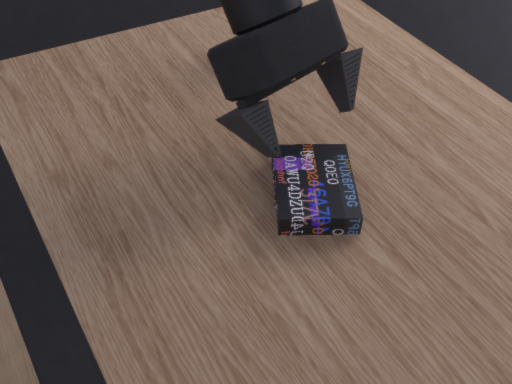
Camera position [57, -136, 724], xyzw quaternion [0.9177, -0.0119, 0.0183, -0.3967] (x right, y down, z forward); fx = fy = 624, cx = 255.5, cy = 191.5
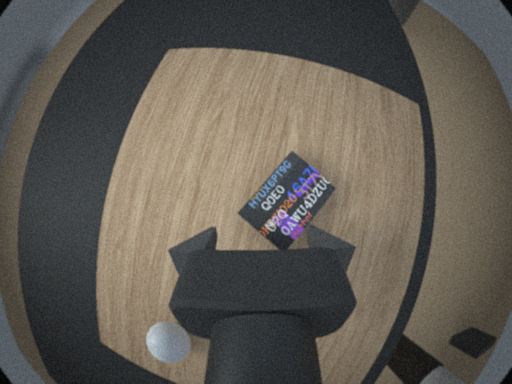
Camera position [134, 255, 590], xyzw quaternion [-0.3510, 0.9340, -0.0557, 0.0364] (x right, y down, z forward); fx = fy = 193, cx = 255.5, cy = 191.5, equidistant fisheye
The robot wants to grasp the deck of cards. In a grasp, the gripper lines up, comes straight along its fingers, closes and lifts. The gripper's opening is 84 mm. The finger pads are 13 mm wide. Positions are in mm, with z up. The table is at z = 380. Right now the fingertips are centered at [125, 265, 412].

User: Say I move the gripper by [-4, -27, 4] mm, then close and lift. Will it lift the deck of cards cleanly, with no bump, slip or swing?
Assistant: No

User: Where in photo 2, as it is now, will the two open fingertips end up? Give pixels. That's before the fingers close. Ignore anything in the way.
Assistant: [238, 213] and [328, 210]
